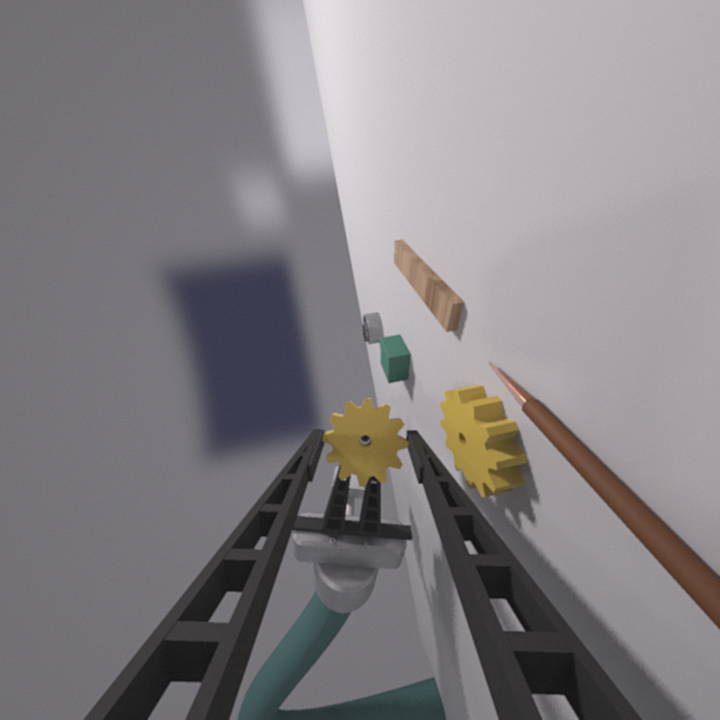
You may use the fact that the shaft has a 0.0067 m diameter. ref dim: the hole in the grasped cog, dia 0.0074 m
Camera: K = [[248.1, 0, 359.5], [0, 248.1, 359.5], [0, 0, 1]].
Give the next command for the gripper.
Shift the grasped cog 1 mm down in the image. Then slide it straight on.
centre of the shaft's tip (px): [365, 437]
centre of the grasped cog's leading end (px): [365, 437]
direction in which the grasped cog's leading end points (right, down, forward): [0.02, 0.14, 0.99]
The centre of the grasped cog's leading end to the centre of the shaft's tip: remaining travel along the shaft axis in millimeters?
Unclear when looking along the axis: about 1 to 19 mm. A side view would settle it.
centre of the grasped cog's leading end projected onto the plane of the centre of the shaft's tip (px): [365, 435]
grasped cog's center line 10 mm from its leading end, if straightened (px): [365, 440]
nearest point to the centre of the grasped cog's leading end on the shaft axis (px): [365, 439]
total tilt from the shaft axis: 0°
